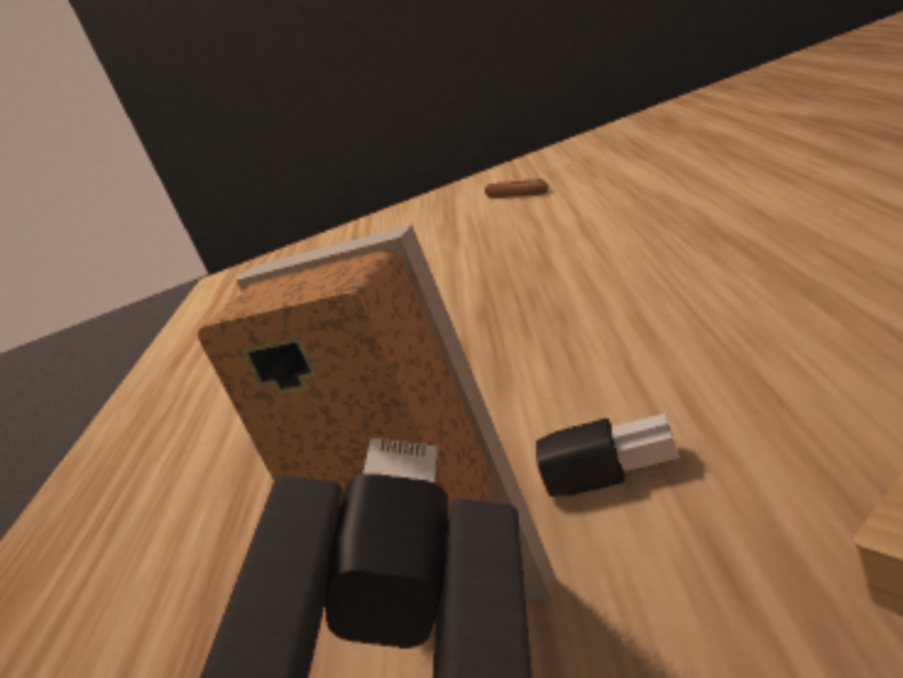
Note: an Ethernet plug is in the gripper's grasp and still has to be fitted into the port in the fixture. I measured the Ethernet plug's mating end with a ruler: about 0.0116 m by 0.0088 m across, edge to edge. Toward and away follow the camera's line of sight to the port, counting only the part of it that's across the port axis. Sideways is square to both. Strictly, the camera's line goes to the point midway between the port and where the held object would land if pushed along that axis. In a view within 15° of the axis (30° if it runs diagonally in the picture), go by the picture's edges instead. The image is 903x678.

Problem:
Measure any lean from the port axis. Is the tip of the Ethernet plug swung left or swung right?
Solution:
It's swung left.
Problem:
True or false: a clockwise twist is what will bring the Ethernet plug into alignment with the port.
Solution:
False
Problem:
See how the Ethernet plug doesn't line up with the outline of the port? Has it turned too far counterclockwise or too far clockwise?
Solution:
clockwise
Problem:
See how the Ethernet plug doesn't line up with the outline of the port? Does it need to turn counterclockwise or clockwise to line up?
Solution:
counterclockwise
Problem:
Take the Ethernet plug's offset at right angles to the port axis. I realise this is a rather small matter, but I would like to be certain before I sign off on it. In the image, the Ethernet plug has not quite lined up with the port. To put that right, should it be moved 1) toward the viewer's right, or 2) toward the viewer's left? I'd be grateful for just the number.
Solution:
2
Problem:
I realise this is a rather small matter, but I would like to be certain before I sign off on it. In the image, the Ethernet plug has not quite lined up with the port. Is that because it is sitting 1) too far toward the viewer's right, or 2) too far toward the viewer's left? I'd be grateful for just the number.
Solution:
1
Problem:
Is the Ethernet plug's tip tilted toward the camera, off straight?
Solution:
No.
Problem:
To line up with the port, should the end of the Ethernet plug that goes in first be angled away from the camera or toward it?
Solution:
toward
